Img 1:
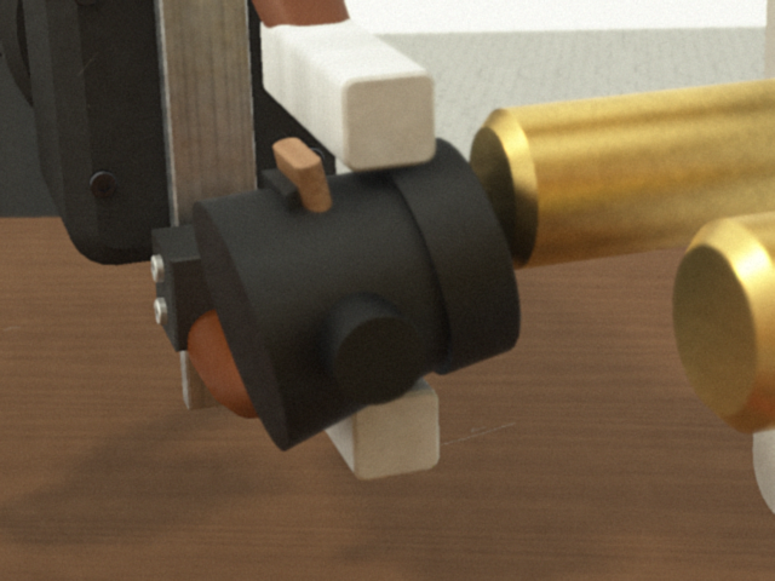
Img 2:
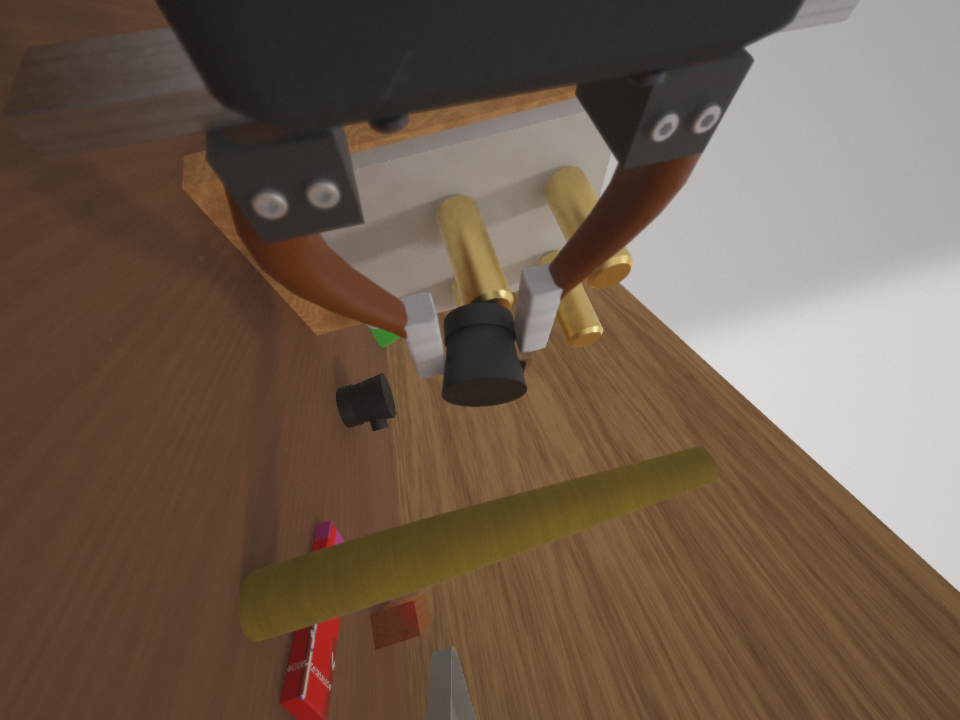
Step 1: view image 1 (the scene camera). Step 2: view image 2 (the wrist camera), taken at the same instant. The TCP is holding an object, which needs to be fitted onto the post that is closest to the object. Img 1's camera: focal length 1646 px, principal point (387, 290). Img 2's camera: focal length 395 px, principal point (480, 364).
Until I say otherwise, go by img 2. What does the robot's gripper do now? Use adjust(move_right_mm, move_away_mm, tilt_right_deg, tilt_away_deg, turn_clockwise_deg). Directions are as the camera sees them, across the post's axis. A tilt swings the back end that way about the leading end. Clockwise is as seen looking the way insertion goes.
adjust(6.2, 0.2, 12, 1, 0)
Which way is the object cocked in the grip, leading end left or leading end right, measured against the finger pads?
Right
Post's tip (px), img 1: (491, 191)
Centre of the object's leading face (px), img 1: (471, 244)
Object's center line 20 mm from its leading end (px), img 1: (319, 298)
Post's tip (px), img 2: (491, 310)
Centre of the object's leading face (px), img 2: (478, 321)
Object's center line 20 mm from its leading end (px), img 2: (482, 367)
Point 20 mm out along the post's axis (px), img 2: (506, 353)
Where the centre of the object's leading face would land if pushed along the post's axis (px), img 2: (476, 315)
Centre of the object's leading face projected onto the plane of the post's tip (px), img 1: (494, 241)
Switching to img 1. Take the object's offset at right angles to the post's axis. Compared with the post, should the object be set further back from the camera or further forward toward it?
Further forward
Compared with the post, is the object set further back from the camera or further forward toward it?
Further back
